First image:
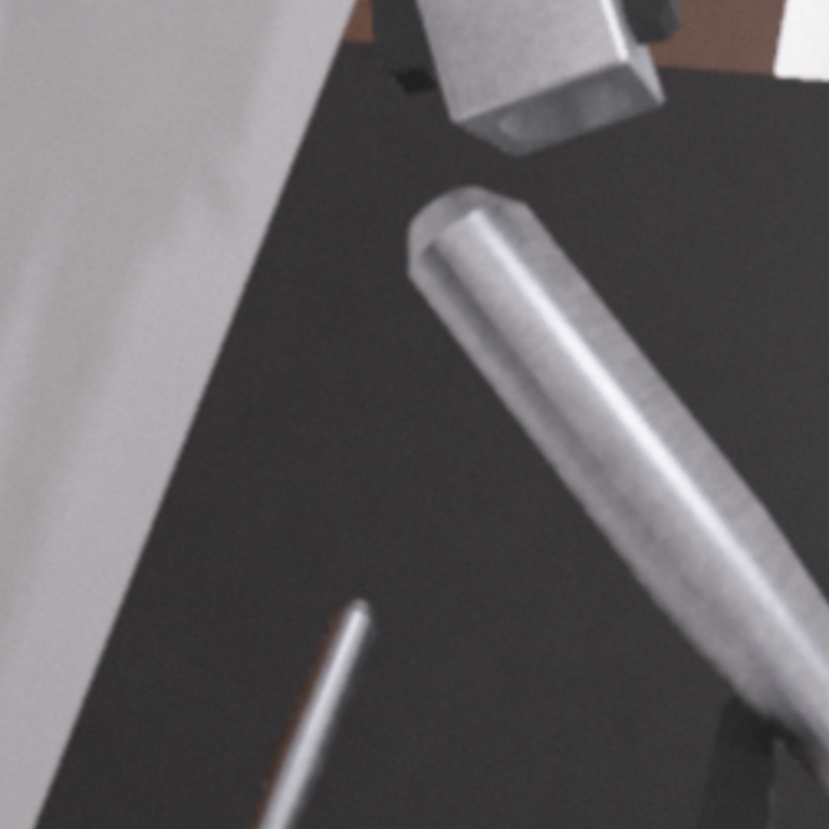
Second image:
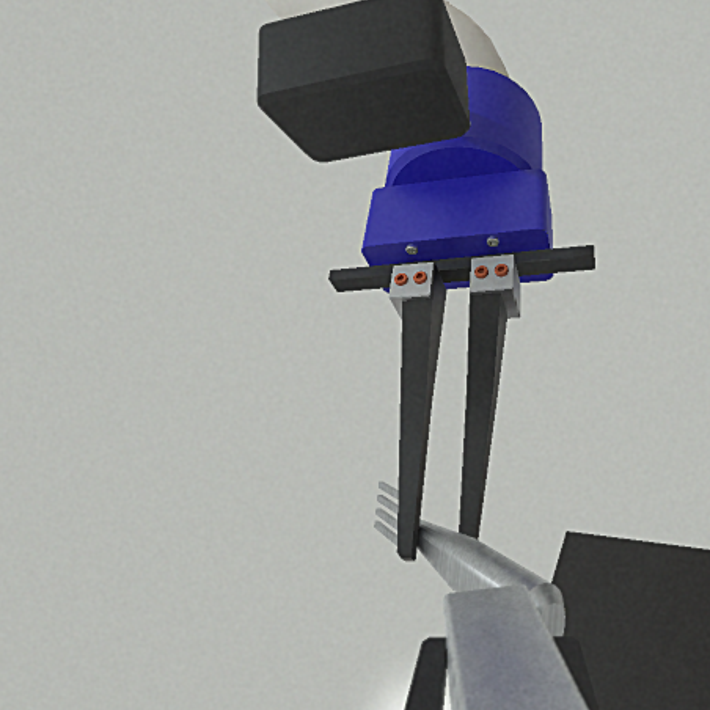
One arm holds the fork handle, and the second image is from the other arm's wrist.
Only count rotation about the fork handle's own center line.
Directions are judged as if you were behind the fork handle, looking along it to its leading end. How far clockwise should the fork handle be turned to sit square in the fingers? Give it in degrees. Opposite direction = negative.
11
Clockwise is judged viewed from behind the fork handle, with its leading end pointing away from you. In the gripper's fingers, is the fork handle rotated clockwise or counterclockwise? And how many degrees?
counterclockwise, 11°
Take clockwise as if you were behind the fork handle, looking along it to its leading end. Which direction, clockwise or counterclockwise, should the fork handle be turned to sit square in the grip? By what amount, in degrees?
clockwise, 11°
